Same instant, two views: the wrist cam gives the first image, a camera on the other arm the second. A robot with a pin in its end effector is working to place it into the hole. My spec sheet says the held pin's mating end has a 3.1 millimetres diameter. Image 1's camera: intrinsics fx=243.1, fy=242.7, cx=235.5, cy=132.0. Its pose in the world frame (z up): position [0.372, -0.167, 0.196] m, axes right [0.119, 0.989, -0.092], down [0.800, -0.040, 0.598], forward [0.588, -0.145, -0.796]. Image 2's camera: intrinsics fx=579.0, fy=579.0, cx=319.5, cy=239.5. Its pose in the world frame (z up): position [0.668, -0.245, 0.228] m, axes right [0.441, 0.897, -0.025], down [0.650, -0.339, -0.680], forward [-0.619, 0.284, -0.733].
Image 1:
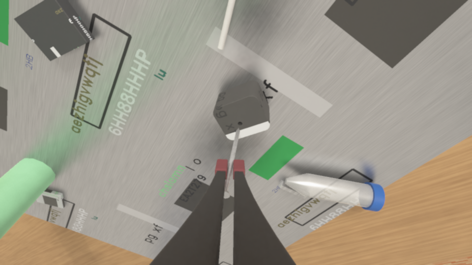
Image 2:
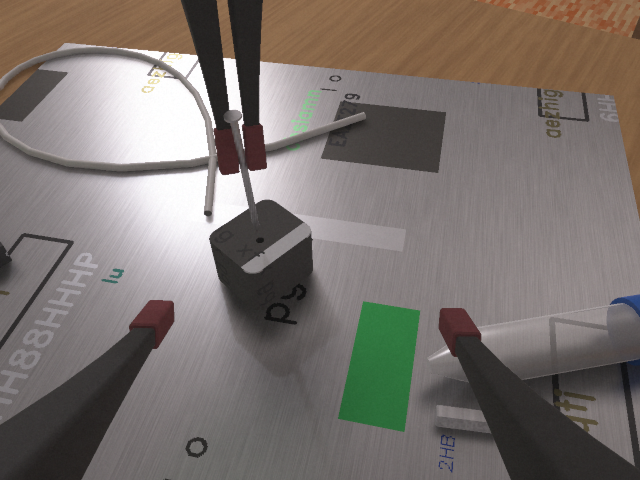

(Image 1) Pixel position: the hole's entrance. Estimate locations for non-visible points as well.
(240, 123)

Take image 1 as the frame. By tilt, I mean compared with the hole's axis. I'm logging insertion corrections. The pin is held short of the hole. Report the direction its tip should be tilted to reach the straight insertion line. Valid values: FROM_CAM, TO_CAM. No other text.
FROM_CAM

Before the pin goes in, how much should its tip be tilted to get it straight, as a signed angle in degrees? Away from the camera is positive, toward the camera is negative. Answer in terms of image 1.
+2°

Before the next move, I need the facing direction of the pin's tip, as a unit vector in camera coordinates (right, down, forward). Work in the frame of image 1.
[0.14, -0.63, 0.77]

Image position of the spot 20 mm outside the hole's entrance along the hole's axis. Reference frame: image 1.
(238, 138)

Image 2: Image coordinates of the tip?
(257, 231)

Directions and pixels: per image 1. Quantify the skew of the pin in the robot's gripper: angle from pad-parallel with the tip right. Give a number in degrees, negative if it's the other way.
+7

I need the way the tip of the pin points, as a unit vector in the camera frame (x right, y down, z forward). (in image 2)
[0.06, 0.64, 0.77]

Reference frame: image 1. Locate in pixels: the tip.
(238, 128)

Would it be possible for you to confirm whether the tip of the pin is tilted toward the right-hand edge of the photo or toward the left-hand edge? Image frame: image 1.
It is tilted toward the right-hand edge.

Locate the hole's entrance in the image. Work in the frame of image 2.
(260, 240)

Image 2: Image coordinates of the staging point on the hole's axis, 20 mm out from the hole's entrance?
(255, 209)

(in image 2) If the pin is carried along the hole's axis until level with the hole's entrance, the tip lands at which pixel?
(258, 240)

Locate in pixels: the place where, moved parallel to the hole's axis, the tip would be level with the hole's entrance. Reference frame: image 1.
(239, 123)

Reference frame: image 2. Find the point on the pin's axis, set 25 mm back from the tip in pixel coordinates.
(249, 193)

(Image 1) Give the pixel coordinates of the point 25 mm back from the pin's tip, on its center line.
(234, 148)
